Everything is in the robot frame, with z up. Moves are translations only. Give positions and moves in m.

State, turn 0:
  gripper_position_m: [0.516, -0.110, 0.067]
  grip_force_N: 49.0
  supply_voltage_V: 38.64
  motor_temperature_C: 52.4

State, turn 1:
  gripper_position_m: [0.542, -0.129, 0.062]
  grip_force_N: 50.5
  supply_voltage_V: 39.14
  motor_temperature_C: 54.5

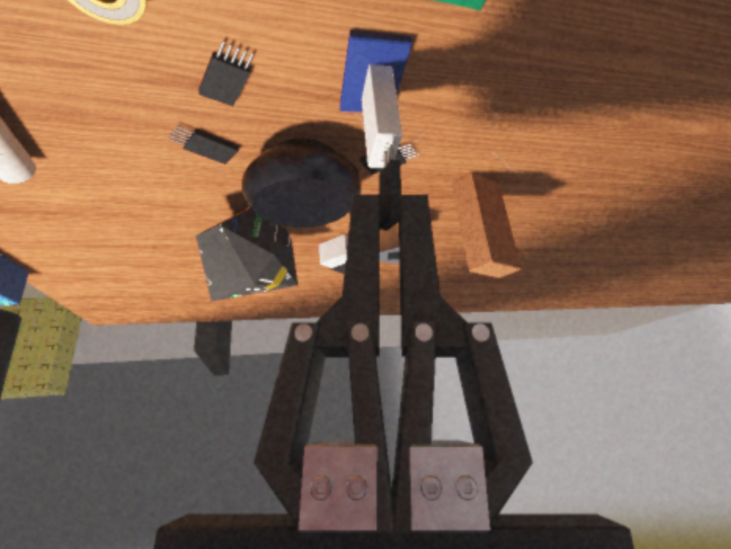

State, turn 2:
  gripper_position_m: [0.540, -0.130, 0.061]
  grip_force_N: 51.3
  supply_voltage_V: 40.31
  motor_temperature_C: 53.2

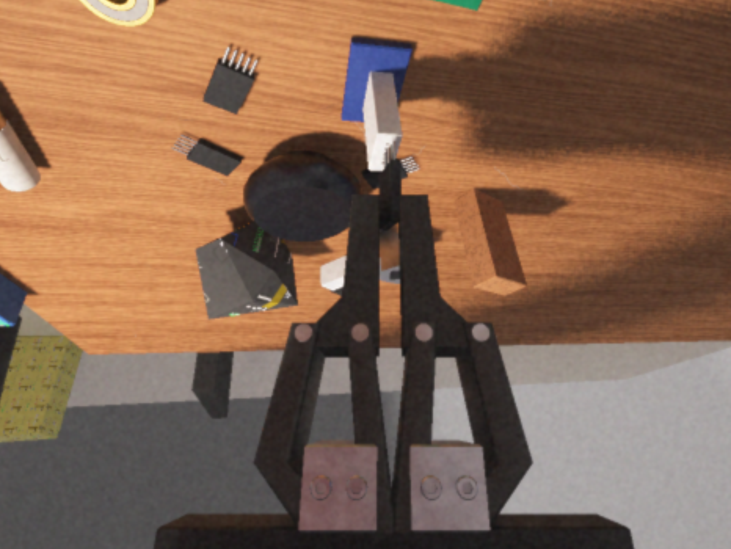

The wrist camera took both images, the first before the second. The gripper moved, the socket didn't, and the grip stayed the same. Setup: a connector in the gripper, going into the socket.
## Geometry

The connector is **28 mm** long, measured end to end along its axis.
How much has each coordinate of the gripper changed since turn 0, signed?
[0.024, -0.020, -0.006]
